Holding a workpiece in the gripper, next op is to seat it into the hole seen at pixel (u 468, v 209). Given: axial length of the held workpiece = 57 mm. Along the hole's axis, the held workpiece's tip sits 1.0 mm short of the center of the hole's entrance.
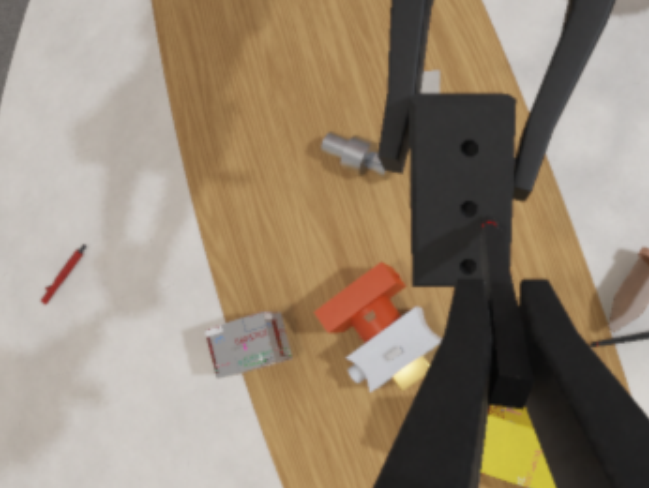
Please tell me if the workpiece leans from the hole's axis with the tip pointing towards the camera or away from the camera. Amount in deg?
10 deg towards
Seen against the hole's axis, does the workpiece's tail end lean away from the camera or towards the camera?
away
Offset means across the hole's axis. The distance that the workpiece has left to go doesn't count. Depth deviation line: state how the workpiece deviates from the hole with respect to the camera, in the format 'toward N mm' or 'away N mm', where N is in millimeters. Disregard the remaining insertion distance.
away 3.5 mm
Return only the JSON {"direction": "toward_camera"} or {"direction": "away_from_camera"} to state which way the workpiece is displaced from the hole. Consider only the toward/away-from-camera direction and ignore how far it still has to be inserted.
{"direction": "away_from_camera"}
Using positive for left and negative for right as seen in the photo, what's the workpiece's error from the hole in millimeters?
-4.1 mm
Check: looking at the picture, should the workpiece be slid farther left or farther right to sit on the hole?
Farther left
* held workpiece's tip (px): (488, 222)
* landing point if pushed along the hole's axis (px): (488, 221)
